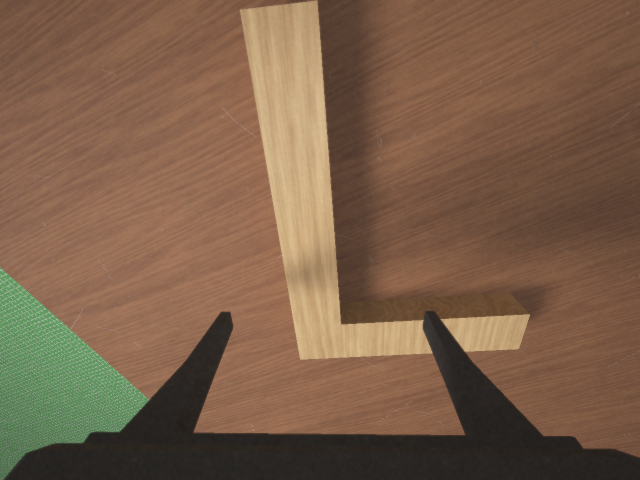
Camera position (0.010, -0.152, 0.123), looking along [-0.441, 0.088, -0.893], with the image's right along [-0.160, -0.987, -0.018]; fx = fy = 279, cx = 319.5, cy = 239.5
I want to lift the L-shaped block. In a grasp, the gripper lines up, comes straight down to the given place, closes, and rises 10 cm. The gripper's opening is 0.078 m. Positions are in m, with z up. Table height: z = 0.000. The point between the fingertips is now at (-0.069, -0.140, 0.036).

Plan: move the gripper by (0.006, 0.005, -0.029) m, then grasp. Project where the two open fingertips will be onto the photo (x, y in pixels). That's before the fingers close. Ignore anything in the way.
(236, 270) and (394, 269)

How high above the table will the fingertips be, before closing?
0.007 m

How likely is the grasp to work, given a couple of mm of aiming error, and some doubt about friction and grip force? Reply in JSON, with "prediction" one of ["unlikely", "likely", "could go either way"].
{"prediction": "likely"}

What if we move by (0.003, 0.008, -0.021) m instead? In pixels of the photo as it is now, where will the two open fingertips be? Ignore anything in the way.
(226, 285) and (391, 285)

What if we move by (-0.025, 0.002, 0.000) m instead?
(243, 361) and (418, 362)
